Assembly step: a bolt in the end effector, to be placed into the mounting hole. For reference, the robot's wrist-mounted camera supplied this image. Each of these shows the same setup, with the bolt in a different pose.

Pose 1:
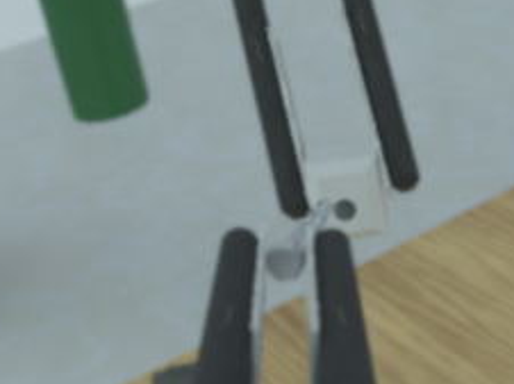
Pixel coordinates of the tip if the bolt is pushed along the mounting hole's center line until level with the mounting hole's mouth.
(327, 196)

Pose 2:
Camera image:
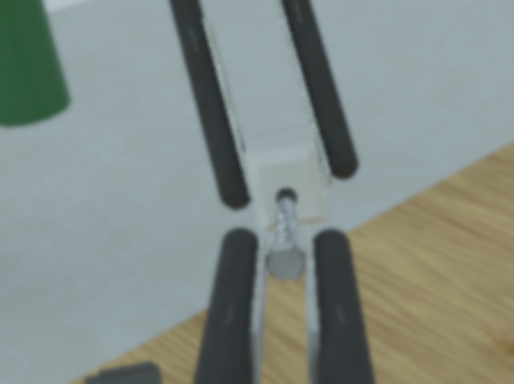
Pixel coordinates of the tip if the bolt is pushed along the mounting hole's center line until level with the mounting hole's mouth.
(286, 198)

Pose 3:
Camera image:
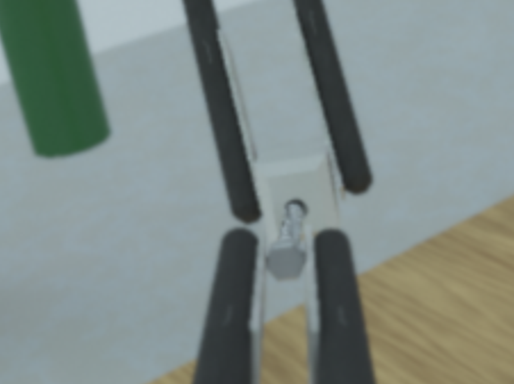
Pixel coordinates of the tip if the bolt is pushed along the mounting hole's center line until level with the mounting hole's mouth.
(294, 209)

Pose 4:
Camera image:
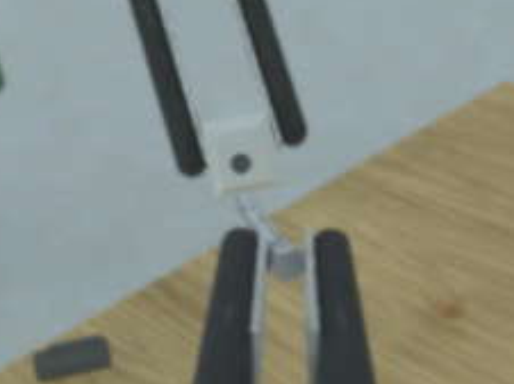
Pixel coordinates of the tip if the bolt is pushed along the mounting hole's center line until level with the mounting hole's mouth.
(241, 169)

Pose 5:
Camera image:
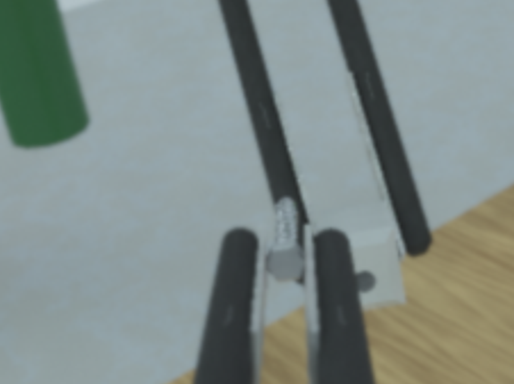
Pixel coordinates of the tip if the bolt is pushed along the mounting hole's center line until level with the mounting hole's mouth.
(286, 206)

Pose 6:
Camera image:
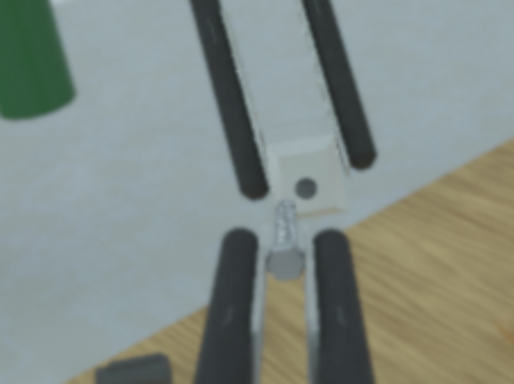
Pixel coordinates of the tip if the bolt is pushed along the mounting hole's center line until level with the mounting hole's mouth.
(286, 194)

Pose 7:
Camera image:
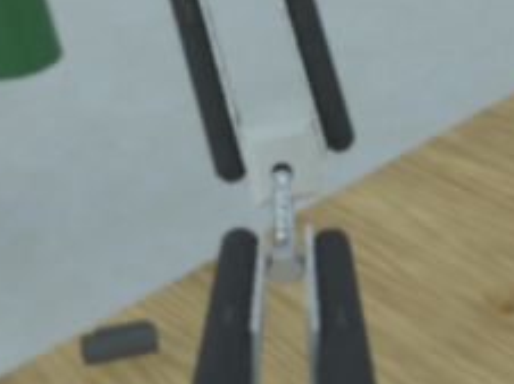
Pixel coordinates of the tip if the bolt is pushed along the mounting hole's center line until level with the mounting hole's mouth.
(281, 166)

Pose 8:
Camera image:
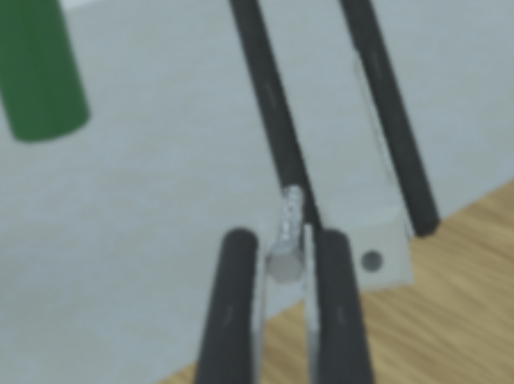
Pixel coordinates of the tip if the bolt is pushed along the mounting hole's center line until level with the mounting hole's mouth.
(294, 194)
